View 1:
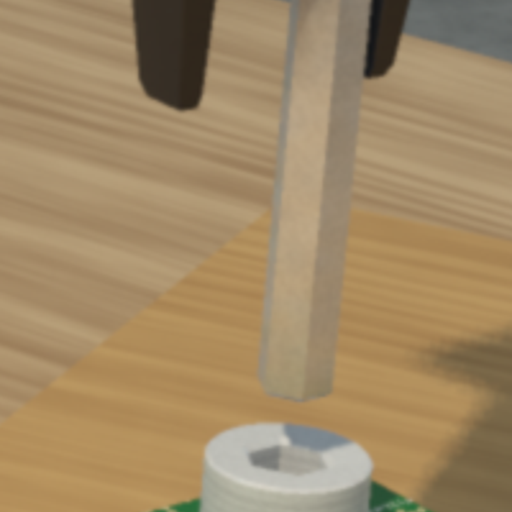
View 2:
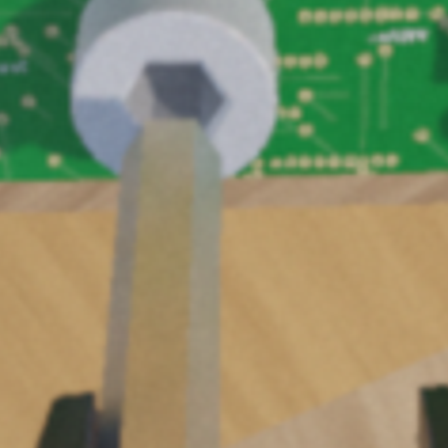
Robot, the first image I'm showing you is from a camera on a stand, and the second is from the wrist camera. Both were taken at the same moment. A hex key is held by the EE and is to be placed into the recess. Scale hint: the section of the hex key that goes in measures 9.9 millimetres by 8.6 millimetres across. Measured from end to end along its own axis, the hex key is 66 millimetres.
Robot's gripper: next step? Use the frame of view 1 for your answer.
It's lined up and straight, so push it straight in.
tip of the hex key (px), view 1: (294,388)
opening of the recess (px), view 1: (289,455)
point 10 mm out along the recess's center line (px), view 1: (295,382)
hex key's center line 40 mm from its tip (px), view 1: (322,82)
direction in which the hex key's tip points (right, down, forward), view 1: [-0.12, 0.90, 0.42]
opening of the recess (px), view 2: (173,105)
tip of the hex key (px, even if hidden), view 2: (171,153)
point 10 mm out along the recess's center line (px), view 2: (171,156)
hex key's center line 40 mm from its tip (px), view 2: (159,410)
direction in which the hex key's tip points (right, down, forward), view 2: [-0.01, -0.59, 0.81]
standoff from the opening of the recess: 9.1 mm
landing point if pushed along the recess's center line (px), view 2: (173,106)
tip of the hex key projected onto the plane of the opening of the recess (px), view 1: (288,455)
